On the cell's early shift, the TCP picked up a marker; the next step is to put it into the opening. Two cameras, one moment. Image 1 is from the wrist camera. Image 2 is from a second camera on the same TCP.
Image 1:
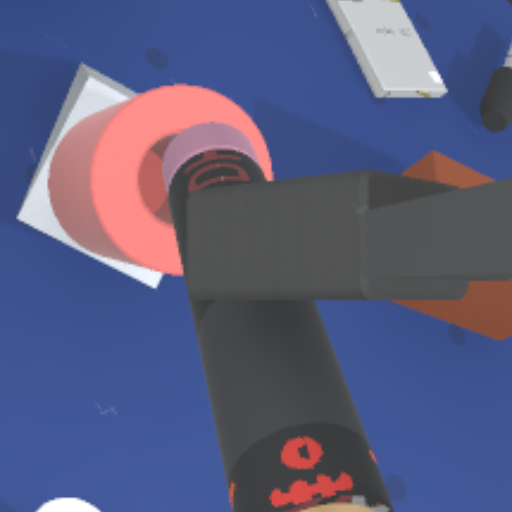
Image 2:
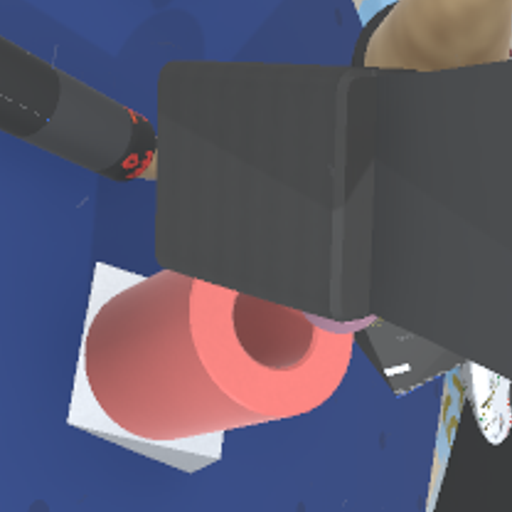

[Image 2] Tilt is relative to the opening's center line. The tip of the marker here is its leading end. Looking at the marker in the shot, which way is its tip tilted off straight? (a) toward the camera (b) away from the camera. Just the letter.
b
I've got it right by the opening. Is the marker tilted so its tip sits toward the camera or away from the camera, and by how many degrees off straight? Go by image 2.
Tip away from the camera, 28°
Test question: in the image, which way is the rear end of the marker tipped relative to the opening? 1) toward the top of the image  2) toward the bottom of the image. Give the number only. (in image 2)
1
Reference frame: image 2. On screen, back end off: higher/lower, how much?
Higher, 11°
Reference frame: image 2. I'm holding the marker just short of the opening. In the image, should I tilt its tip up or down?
Up
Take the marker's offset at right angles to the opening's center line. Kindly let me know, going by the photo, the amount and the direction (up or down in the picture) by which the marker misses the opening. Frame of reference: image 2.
Up, 0.9 mm
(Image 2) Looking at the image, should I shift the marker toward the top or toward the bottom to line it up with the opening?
Shift it toward the bottom of the image.
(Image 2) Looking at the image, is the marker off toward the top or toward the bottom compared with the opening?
It's off toward the top of the image.
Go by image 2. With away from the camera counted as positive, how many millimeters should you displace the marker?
-2.3 mm
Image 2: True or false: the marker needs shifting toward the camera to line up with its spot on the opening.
True
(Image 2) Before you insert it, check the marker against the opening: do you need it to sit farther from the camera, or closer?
Closer
